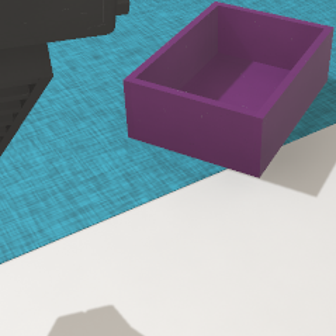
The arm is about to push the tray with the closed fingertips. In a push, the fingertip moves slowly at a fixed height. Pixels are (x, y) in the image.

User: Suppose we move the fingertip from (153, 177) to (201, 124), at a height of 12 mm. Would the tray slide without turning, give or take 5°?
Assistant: Yes.
